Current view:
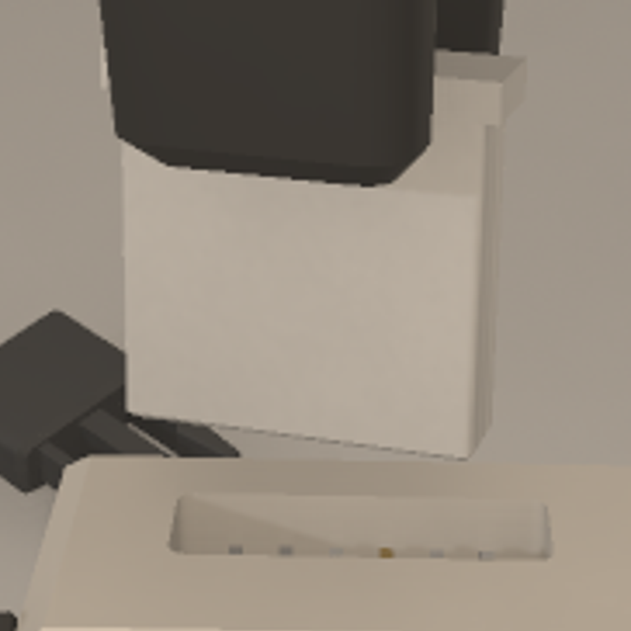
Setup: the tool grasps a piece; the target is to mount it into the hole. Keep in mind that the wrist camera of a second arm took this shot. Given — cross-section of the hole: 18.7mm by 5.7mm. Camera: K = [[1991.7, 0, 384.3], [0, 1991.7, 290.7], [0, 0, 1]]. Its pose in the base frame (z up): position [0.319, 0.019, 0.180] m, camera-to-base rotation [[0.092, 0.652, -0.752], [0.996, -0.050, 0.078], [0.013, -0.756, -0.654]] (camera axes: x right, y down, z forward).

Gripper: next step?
Swing the piece's rear end 6° toward the camera, pivoting on its leading end. Roll it 16° counterclockwise, as seen from its rear end. Shift the piece 2.7 mm right and 4.0 mm toward the camera. Then guide it straight in.
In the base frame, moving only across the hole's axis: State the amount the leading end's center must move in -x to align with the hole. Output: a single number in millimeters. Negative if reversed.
-4.1
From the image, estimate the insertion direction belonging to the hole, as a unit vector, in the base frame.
[0.27, -0.03, -0.96]
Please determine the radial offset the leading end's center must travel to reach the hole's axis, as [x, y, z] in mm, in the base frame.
[4.1, 2.4, 1.1]
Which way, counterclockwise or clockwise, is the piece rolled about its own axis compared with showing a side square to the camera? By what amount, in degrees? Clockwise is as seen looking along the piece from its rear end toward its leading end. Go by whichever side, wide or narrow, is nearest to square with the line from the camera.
clockwise, 18°
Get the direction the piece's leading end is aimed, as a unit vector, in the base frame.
[0.37, -0.05, -0.93]
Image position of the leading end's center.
(308, 421)
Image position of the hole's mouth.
(361, 526)
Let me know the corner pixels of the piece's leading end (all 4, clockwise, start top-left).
(123, 416), (160, 381), (493, 426), (470, 464)
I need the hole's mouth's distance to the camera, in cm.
9.9 cm
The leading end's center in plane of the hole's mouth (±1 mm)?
no
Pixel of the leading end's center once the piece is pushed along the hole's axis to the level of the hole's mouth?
(308, 484)
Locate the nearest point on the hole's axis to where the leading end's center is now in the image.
(362, 461)
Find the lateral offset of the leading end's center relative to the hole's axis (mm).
4.8 mm
